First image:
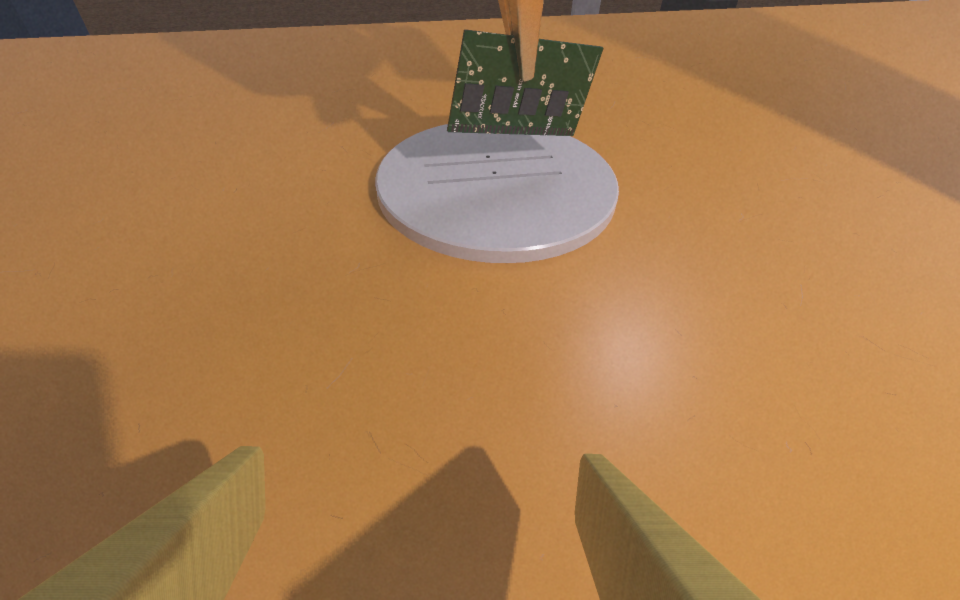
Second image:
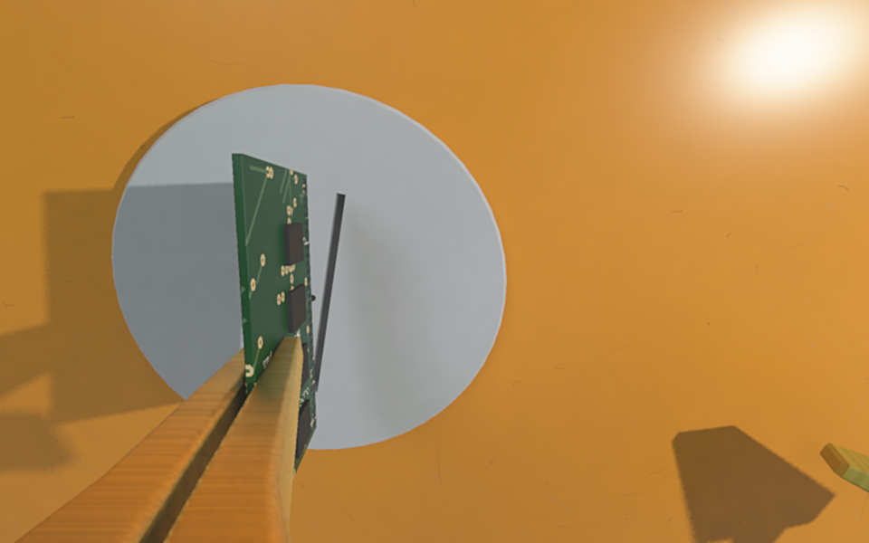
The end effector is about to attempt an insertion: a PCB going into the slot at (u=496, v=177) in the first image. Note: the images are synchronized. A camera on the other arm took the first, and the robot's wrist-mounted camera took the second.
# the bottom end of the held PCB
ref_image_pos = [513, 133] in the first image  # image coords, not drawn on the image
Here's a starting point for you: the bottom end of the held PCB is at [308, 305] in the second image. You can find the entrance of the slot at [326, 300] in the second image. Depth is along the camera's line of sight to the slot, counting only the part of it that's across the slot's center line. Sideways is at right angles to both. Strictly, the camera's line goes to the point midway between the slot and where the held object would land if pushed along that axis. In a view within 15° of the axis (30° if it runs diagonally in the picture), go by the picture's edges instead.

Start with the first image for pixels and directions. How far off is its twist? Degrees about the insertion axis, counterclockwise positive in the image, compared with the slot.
+11

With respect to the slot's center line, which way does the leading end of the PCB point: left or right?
left

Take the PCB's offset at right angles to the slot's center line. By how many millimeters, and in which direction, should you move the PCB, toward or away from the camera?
2.9 mm toward the camera

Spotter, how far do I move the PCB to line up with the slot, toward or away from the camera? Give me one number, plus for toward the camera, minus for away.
+2.9 mm

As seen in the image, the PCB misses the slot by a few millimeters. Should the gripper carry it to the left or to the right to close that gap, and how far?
To the left, 6.8 mm

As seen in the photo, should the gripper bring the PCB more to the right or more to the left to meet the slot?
It should bring it more to the left.
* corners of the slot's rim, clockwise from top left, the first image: [428, 181], [560, 171], [561, 174], [428, 184]
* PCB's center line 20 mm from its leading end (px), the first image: [525, 90]
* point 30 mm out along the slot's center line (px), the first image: [499, 118]
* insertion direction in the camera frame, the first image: [-0.03, 0.71, 0.70]
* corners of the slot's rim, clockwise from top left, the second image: [336, 193], [345, 195], [317, 391], [309, 390]
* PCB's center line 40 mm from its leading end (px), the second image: [250, 359]
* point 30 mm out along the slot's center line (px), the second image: [301, 347]
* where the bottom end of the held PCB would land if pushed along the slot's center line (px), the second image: [325, 277]
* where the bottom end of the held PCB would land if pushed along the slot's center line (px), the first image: [510, 175]
